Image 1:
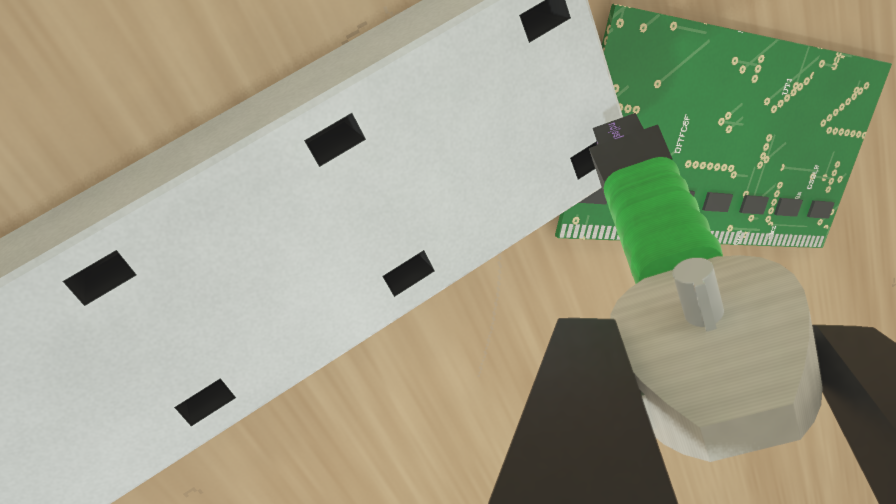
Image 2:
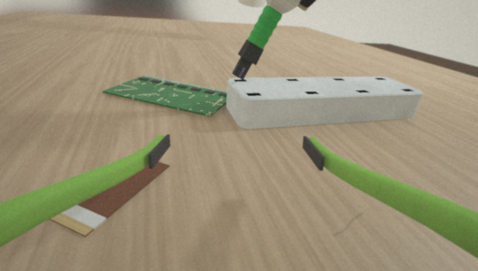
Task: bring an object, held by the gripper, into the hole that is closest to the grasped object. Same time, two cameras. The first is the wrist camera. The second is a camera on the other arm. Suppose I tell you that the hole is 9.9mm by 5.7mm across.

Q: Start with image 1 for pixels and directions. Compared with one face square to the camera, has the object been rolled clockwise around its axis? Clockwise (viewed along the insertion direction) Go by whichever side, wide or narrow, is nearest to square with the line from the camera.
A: yes

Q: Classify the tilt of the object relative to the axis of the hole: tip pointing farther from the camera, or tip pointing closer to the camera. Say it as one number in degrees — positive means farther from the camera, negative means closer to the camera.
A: +18

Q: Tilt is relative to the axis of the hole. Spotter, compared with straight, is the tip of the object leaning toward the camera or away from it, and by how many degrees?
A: Away from the camera, 18°

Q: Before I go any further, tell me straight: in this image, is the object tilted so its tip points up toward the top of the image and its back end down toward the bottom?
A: Yes

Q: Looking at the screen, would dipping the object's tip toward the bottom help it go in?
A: Yes

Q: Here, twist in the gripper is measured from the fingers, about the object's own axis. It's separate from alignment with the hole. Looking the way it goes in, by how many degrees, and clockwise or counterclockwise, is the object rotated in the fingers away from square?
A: It's rotated 24° counterclockwise away from square.
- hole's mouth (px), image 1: (592, 157)
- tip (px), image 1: (616, 129)
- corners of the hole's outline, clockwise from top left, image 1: (569, 157), (607, 133), (615, 156), (577, 180)
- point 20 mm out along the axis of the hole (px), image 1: (652, 185)
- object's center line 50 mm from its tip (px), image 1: (679, 272)
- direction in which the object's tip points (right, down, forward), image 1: [0.01, -0.55, 0.83]
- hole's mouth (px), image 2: (240, 80)
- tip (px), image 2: (237, 76)
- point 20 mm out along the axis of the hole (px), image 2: (242, 54)
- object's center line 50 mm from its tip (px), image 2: (272, 14)
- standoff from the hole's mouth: 5 mm
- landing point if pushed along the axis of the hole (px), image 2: (237, 82)
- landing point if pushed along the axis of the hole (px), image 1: (602, 124)

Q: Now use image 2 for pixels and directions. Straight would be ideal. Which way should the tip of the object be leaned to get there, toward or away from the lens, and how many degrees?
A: Away from the lens, 7°

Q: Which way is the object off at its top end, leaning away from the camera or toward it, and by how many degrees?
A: Away from the camera, 7°
